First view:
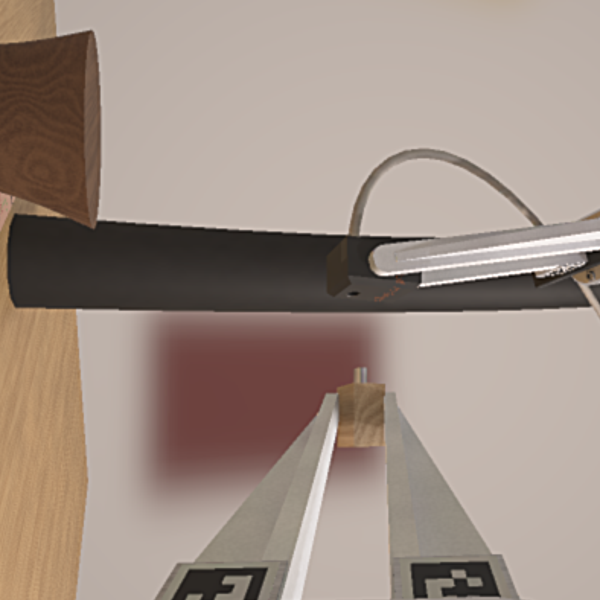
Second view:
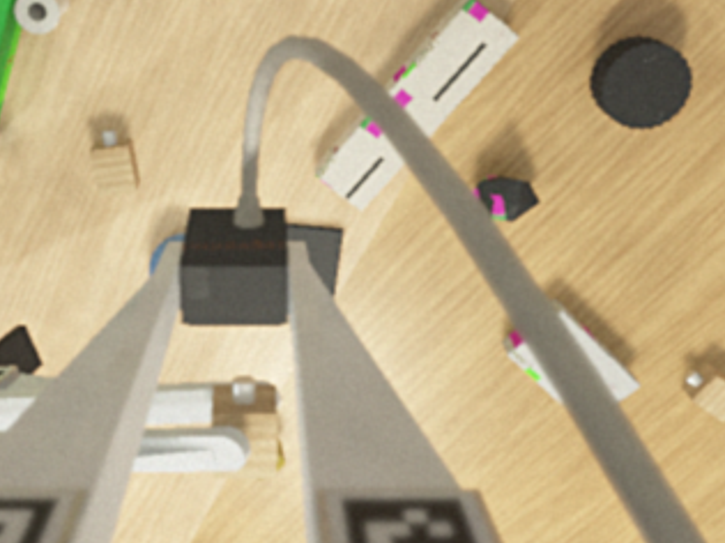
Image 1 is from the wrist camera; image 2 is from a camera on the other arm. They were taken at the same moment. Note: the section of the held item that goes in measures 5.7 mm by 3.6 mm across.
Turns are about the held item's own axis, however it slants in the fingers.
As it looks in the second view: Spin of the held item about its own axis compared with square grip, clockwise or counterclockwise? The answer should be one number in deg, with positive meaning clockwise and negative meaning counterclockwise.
-24
